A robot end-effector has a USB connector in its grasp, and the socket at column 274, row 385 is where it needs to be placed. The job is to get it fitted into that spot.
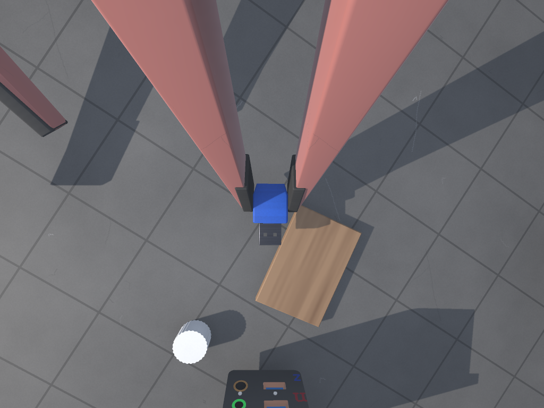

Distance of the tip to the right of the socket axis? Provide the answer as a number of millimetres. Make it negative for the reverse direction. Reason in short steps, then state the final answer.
Tip at (270, 244), socket at (274, 385)
Gap along the axis ≈ 79.2 mm
Pushed straight in, it lands at (262, 384)
Its miss has a component of 12.4 px to the left
Scale that way ≈ 1.79 px/mm
Offset = 12.4 / 1.79 = 6.9 mm
Answer: -6.9
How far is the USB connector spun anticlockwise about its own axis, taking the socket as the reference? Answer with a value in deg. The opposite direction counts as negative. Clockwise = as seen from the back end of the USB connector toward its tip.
-3
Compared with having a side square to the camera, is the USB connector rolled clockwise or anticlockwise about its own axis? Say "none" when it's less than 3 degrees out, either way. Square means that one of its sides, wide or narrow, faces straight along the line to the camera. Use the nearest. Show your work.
Across its tip, its midline runs from (259, 244) to (281, 244)
Square to the camera, that would run from (259, 244) to (281, 244)
So it's rolled about 0°
Answer: none
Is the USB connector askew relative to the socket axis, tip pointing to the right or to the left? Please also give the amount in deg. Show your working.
Tip at (270, 244)
30 mm back along its center line: (270, 189)
If it were straight, that would be at (273, 189)
The difference has a component of 2.6 px to the left
At about 1.84 px/mm, that's 2.6 / 1.84 = 1.4 mm
Its back end leans asin(1.4 / 30) = 3° that way, so its tip points to the right
Answer: Right, 3 degrees
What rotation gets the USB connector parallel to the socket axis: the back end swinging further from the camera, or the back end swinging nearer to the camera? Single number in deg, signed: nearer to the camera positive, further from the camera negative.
0
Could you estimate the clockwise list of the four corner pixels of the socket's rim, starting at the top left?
(263, 382), (285, 382), (286, 389), (263, 389)
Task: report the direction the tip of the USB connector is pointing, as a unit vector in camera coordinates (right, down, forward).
[-0.01, 1.00, 0.04]
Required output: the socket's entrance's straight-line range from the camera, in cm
16.7 cm
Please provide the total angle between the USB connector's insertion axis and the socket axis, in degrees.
3 degrees
